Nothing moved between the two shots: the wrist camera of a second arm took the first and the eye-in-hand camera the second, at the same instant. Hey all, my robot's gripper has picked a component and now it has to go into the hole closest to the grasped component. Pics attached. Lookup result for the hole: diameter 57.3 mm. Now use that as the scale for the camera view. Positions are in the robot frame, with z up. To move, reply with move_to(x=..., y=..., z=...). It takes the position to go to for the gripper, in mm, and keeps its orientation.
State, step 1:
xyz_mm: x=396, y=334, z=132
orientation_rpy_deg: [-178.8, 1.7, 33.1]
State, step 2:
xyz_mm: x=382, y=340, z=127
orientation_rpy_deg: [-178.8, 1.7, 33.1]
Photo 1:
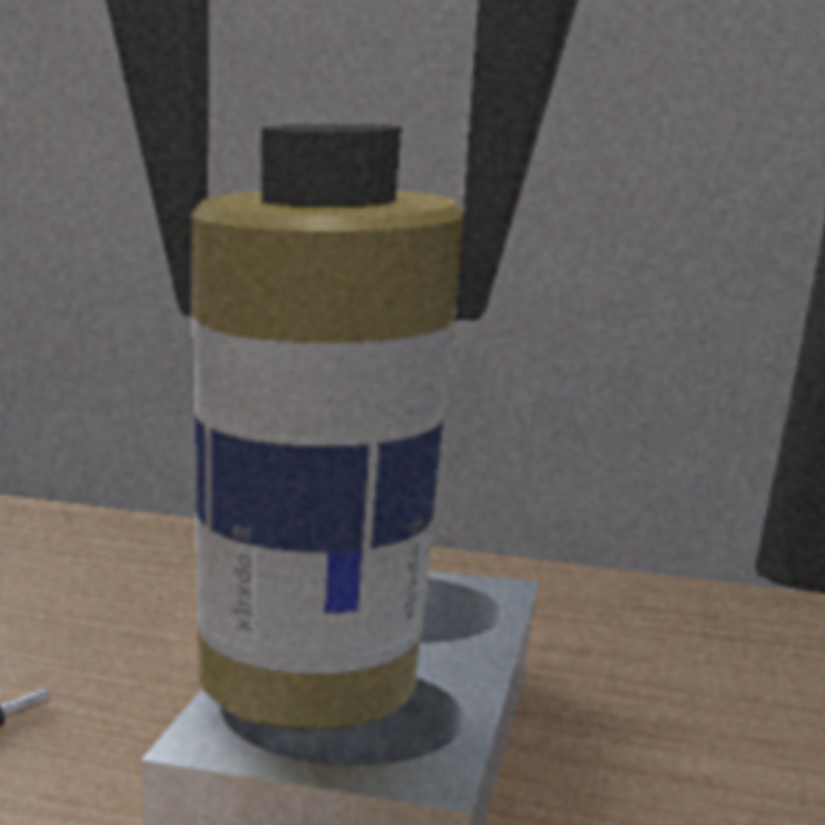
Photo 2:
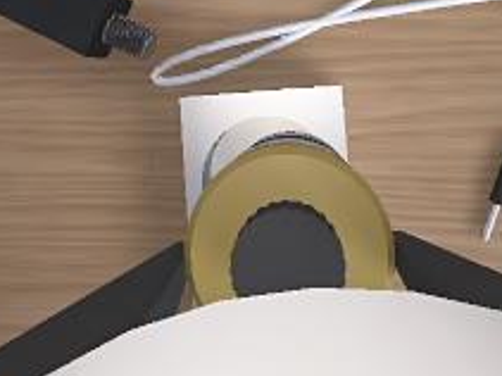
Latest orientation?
[-178.8, 1.7, 33.1]
